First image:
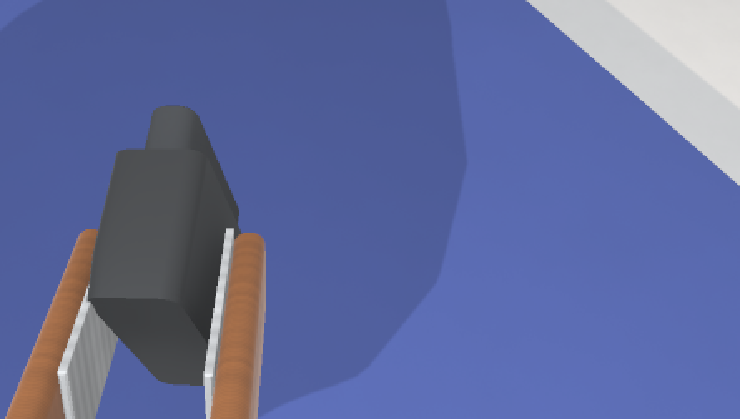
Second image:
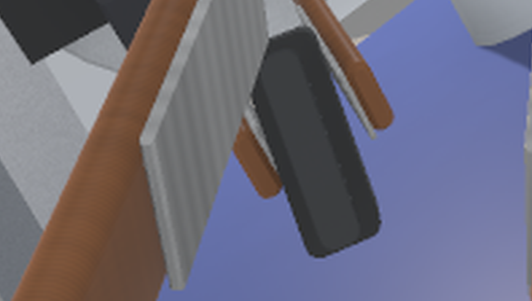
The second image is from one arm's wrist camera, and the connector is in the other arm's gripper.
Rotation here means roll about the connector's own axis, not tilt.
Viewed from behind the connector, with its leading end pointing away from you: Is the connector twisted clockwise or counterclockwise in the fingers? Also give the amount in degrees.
9 degrees counterclockwise

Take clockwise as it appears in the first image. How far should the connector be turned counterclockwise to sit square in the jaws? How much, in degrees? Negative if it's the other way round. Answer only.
-9

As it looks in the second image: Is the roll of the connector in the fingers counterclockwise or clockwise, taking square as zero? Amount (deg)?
9 degrees clockwise

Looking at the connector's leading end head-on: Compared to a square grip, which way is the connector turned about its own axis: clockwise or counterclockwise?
clockwise
